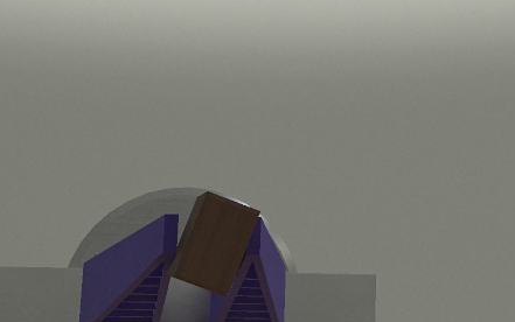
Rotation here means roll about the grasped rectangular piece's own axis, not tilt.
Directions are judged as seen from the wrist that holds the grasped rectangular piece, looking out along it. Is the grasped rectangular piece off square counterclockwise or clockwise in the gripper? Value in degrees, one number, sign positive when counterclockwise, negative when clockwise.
19

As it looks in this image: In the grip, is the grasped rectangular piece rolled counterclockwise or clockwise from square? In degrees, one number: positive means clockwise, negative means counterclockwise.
19

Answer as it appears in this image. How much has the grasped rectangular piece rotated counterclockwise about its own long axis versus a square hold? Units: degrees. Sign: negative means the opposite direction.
-19

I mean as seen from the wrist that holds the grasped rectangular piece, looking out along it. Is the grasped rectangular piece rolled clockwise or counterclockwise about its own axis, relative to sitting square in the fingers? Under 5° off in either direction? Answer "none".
Counterclockwise
